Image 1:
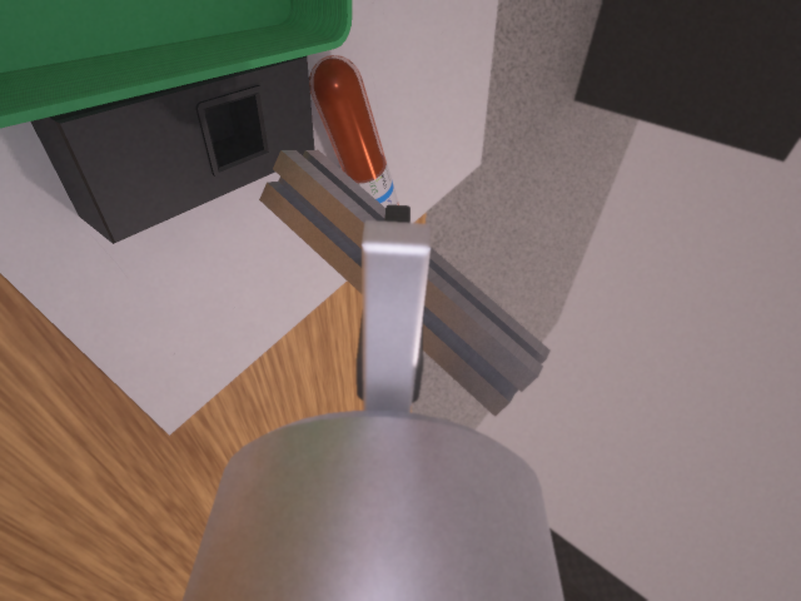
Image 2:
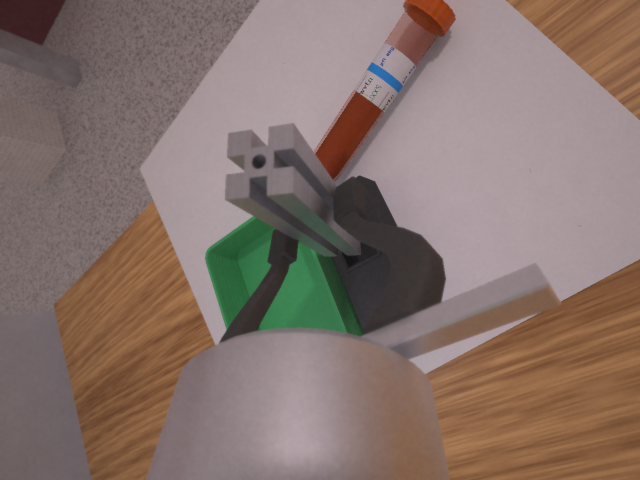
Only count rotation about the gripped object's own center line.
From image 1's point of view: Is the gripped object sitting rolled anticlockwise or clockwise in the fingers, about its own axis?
Clockwise
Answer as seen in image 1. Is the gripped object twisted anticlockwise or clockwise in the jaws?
Clockwise
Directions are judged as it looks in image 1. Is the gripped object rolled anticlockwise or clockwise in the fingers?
Clockwise
